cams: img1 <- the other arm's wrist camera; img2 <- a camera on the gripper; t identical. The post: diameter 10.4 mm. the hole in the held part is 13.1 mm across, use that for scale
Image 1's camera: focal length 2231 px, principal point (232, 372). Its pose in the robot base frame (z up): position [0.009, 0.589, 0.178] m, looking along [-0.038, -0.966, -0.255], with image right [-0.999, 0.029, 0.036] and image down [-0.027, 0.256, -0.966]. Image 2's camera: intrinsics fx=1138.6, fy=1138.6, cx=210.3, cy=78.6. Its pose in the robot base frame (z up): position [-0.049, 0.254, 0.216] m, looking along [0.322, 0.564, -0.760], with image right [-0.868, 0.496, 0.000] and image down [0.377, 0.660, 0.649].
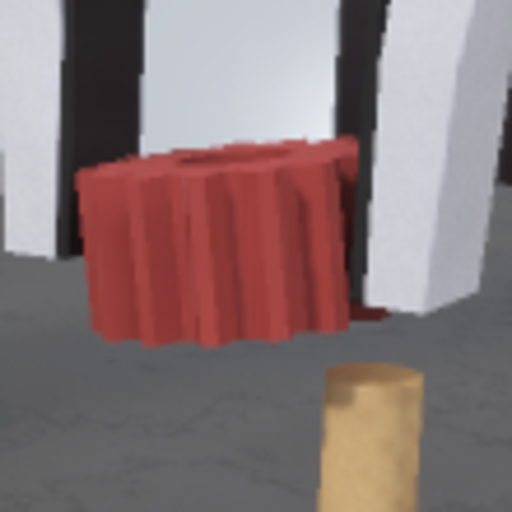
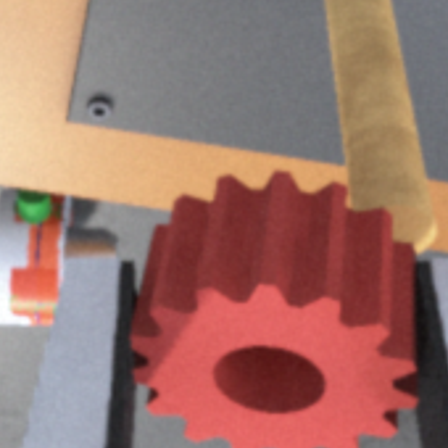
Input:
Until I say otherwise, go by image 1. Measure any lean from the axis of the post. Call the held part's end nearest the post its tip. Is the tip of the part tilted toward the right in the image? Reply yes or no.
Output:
yes
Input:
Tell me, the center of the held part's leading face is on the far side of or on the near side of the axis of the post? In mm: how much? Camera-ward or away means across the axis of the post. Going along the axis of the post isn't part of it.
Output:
5 mm to the far side
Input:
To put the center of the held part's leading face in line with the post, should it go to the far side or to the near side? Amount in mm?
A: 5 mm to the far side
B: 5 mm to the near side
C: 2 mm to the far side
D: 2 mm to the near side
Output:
B
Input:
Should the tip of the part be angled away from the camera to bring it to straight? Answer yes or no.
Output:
yes
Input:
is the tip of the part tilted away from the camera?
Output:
no
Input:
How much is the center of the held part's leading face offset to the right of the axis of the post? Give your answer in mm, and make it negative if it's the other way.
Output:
-14
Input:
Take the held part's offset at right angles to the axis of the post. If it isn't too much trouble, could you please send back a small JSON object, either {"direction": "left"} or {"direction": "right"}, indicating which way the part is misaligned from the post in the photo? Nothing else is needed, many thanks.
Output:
{"direction": "left"}
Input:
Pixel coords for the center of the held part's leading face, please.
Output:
(248, 315)
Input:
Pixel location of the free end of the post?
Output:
(374, 375)
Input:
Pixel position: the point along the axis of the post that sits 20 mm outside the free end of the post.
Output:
(384, 188)
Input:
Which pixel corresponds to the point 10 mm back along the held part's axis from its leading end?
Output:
(240, 224)
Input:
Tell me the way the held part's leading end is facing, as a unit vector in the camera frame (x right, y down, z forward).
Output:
[0.09, 0.98, 0.19]
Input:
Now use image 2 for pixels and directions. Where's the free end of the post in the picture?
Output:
(395, 233)
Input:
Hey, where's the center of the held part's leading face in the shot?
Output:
(282, 266)
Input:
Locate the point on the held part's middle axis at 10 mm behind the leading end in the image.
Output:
(275, 330)
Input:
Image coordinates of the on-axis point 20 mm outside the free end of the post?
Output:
(416, 363)
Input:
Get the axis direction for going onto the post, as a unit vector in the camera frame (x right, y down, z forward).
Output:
[0.00, -0.65, 0.76]
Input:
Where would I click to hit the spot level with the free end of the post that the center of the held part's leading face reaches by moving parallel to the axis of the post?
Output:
(280, 238)
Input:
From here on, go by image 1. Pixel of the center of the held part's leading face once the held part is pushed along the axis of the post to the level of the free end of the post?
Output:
(246, 356)
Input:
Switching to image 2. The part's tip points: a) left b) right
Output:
b
